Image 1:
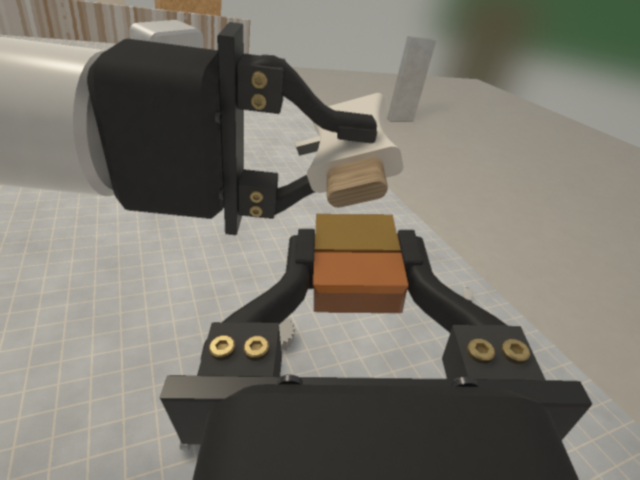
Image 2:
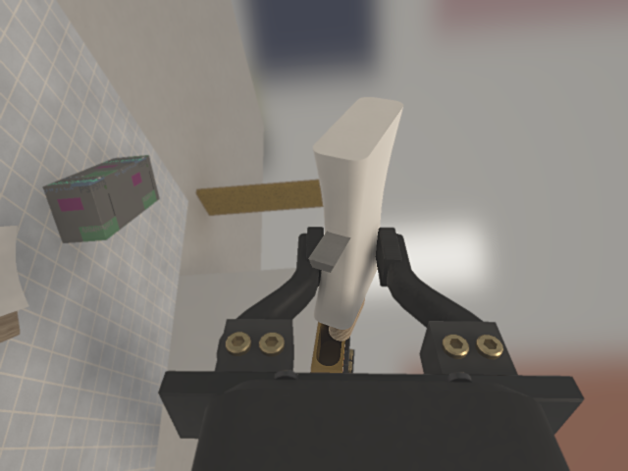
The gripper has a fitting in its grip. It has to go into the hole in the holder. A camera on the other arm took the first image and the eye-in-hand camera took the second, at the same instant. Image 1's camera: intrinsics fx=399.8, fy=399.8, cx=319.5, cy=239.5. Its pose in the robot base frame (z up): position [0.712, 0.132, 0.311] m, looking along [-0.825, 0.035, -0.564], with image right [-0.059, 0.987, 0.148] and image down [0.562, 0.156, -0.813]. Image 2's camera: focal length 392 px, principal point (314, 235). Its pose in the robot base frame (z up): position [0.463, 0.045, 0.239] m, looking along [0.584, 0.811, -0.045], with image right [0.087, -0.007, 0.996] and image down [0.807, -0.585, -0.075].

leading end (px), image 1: (357, 194)
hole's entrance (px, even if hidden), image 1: (353, 227)
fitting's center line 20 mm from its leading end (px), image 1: (354, 168)
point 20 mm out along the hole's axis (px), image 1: (350, 196)
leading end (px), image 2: (347, 317)
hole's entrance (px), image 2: (330, 338)
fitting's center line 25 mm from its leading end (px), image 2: (350, 271)
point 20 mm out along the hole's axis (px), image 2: (331, 305)
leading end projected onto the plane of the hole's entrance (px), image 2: (345, 337)
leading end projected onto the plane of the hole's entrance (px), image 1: (359, 213)
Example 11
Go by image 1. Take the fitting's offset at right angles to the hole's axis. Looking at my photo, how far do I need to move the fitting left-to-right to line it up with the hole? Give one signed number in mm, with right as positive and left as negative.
-2.6 mm
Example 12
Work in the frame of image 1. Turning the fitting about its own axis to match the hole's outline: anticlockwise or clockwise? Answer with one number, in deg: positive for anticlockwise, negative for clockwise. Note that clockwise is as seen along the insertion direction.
16.1
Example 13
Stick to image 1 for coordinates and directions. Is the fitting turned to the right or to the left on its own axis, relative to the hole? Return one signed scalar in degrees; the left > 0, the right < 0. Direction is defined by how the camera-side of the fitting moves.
16.1
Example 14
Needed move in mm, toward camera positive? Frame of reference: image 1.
-5.8 mm
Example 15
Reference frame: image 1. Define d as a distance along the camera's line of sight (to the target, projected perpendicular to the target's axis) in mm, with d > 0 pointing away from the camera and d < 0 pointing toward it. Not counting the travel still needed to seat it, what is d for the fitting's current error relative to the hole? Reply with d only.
-5.8
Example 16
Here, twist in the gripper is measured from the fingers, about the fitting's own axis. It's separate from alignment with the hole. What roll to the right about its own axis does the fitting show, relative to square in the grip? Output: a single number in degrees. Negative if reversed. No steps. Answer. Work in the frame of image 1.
-22.9
